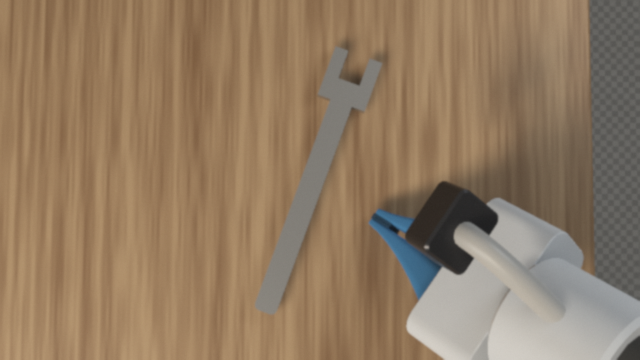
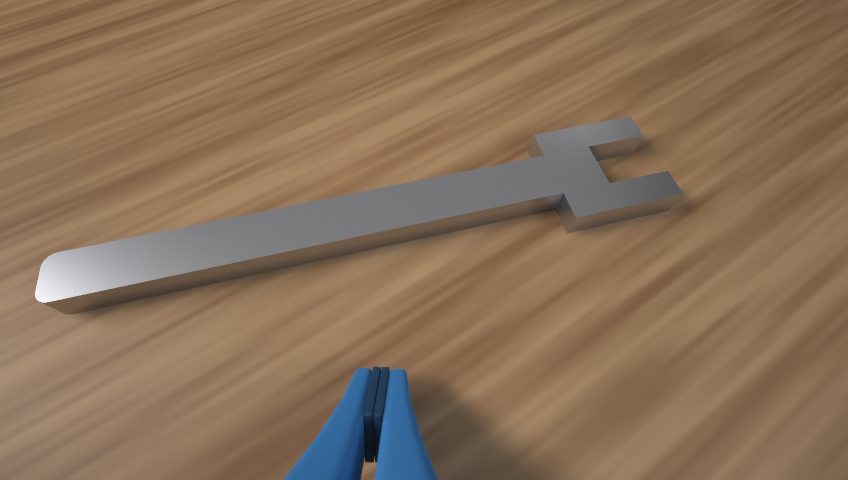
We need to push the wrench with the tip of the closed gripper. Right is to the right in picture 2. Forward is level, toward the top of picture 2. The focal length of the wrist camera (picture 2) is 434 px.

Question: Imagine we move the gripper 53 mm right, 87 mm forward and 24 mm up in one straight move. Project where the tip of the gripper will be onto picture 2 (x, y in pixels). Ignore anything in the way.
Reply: (561, 80)

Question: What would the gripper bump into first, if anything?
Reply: Nothing
